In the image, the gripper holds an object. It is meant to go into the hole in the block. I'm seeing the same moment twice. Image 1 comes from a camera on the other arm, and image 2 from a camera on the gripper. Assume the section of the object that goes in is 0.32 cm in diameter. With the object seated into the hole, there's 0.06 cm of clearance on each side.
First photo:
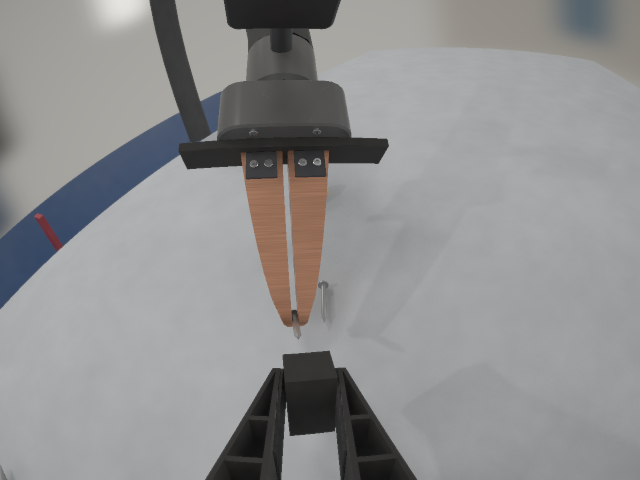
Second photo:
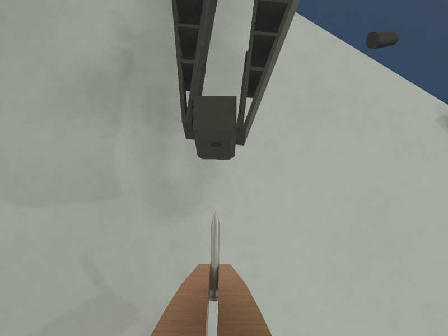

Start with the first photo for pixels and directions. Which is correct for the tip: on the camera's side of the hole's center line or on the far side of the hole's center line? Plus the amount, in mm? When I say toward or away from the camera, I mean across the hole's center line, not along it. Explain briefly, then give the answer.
The first photo: tip at [298, 338], hole at [304, 367]
The second photo: tip at [215, 211], hole at [216, 144]
Let g be the gap along the axis, d the offset away from the first photo's camera, and s the offset to the right in the first photo
s ≈ -0.6 mm
In the first photo it looks 12.4 mm out along the axis: 0.65 g - 0.76 d = 12.4
In the second photo it looks 24.4 mm out along the axis: 0.93 g + 0.37 d - 0.03 s = 24.4
Solving: g = 24.4 mm, d = 4.6 mm
=> 4.6 mm to the far side

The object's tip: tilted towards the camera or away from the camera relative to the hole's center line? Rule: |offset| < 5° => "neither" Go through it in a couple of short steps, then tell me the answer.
Tip at [298, 338]
30 mm back along its center line: [294, 316]
If it were straight, that would be at [292, 304]
The difference has a component of 11.6 px away from the camera
At about 1.69 px/mm, that's 11.6 / 1.69 = 6.9 mm
Its rear end leans asin(6.9 / 30) = 13° that way, so its tip points towards the camera
=> Towards
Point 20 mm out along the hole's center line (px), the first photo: [299, 335]
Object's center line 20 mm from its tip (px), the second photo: [214, 266]
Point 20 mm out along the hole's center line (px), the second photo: [215, 196]
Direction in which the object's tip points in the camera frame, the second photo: [0.02, -1.00, 0.09]
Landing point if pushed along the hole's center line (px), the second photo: [216, 149]
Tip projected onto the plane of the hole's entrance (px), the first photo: [305, 377]

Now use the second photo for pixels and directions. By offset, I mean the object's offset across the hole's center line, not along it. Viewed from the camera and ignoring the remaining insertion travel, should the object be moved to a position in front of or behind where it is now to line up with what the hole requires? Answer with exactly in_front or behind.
in_front

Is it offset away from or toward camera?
Away
